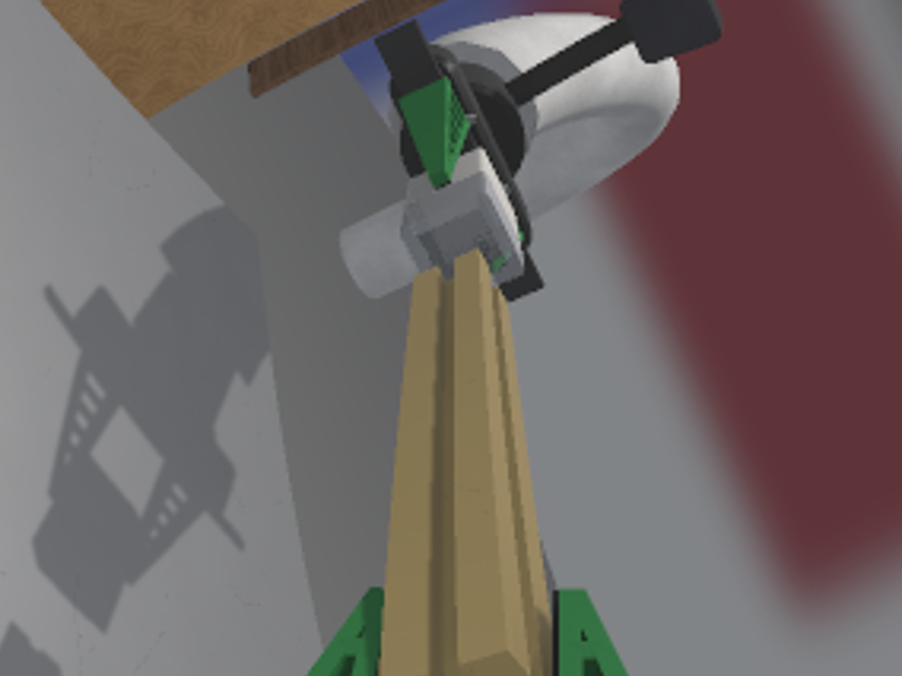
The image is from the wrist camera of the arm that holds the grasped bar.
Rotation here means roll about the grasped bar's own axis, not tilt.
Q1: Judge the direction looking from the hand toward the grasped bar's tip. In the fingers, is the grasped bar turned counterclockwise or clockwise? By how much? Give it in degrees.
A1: 21.1° counterclockwise
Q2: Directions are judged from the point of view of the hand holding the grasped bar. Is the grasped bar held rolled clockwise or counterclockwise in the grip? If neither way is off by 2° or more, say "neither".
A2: counterclockwise
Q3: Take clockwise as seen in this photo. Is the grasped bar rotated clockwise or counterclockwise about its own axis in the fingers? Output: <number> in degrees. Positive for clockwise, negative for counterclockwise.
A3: -21.1
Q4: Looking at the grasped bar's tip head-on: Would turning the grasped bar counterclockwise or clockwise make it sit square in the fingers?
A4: counterclockwise
